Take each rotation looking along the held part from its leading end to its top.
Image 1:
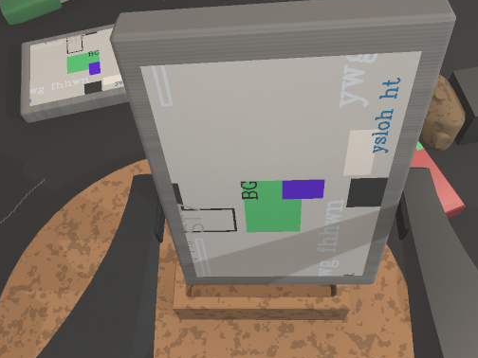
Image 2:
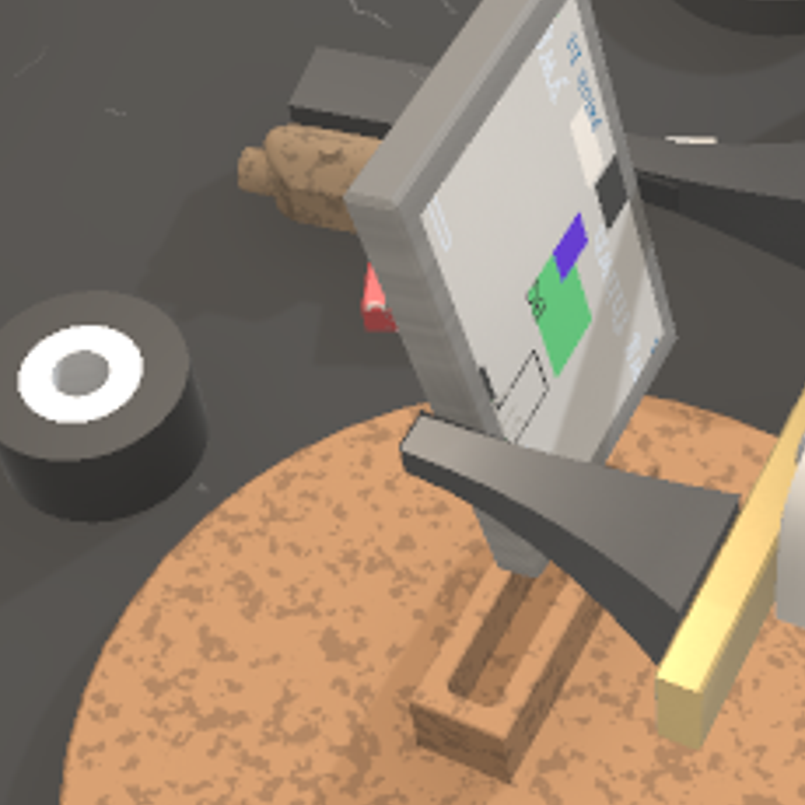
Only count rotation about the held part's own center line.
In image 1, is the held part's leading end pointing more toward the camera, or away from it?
Away
